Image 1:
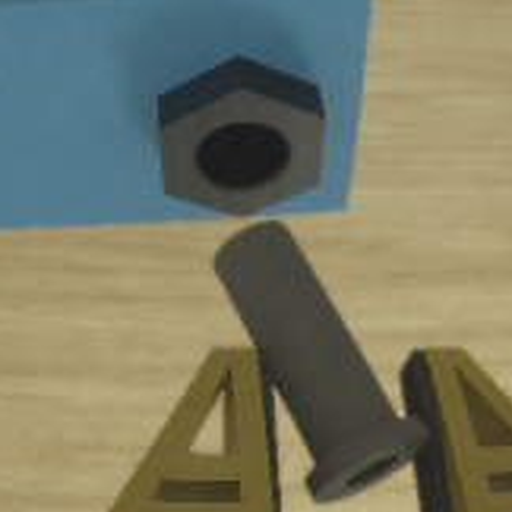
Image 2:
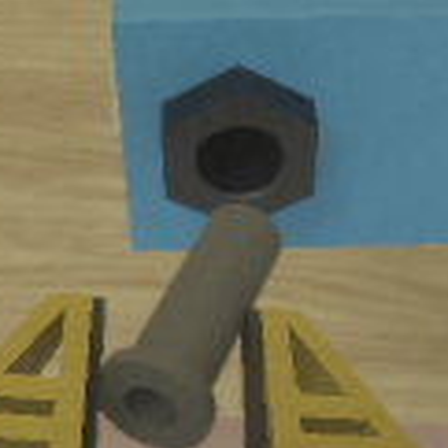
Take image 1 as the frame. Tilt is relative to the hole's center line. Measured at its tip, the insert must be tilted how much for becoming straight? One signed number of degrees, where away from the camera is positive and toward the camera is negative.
+6°
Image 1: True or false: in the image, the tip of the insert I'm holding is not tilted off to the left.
False
